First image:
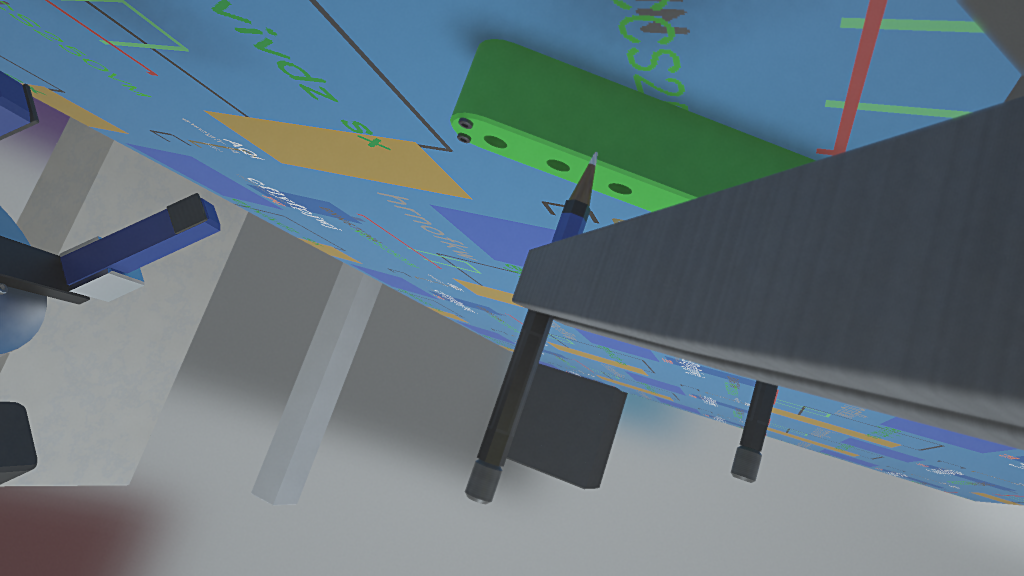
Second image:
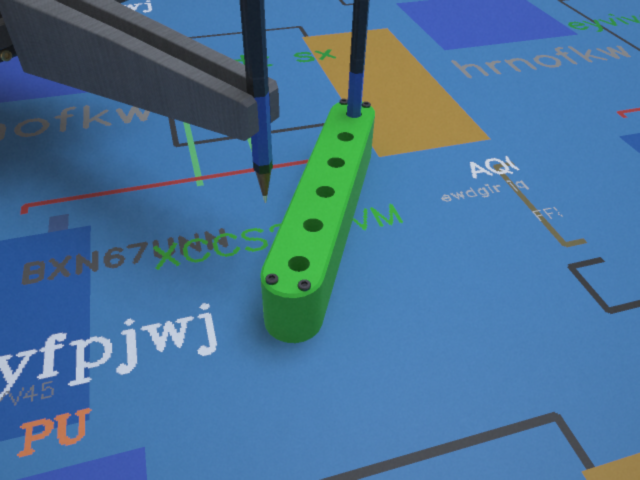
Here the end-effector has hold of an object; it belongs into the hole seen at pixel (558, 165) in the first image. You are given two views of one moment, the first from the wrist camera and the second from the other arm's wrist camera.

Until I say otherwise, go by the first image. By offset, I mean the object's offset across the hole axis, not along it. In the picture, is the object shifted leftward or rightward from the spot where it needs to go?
It's shifted rightward.
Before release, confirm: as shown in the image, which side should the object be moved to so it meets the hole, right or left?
Left
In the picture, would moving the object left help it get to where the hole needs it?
Yes
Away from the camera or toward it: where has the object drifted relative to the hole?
Toward it
